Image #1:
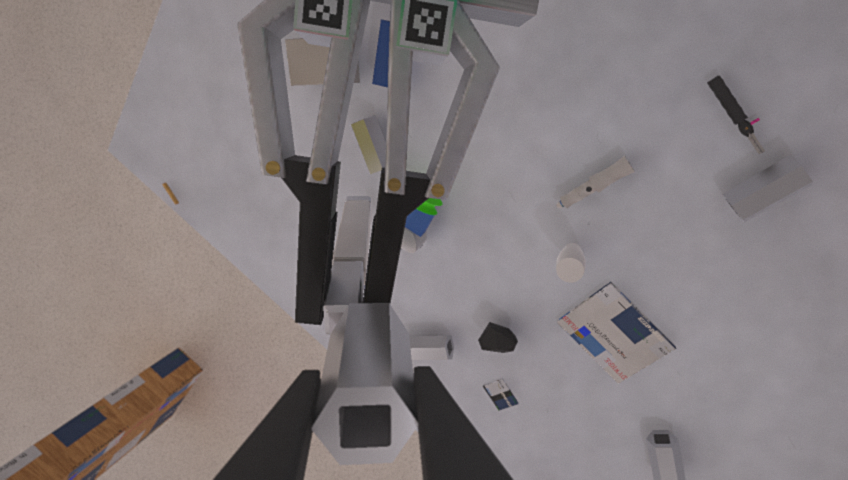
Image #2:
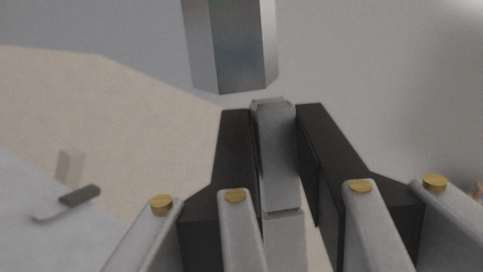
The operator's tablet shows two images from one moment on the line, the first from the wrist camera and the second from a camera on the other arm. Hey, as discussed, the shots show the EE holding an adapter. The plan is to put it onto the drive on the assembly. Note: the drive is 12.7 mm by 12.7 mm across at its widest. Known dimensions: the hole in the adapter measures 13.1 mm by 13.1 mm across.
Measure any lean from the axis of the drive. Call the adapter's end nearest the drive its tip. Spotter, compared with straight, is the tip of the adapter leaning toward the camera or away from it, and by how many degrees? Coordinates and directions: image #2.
Away from the camera, 7°

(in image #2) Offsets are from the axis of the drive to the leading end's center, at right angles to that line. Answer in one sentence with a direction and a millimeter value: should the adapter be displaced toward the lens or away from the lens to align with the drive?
It should be displaced 1.8 mm away from the lens.

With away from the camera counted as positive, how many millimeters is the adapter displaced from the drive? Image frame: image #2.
-1.8 mm

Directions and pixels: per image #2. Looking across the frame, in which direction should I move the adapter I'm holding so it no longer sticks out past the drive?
To the right.
